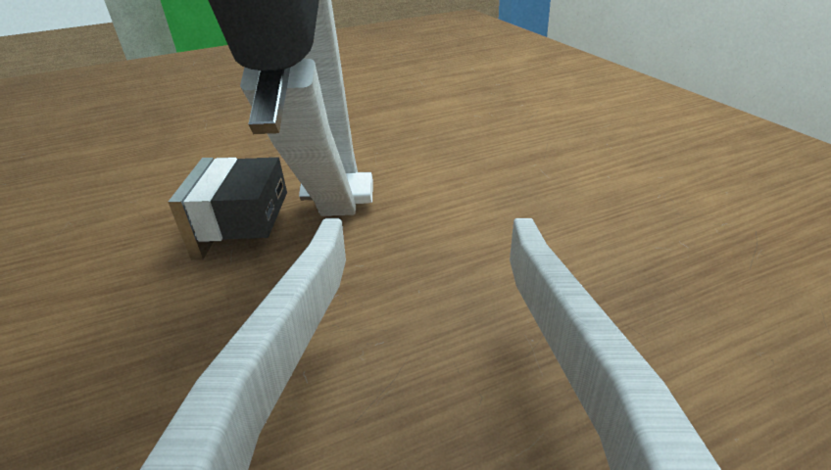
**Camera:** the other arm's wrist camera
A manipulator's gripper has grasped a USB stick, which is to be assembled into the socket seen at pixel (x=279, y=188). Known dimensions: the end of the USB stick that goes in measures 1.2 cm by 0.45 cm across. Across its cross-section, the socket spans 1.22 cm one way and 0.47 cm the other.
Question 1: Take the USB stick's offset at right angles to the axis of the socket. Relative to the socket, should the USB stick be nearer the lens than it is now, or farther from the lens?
Nearer

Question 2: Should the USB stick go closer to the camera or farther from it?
Closer

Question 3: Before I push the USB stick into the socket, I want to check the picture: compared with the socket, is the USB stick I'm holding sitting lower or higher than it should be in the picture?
lower

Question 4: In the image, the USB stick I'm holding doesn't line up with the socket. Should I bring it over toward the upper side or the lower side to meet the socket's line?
upper
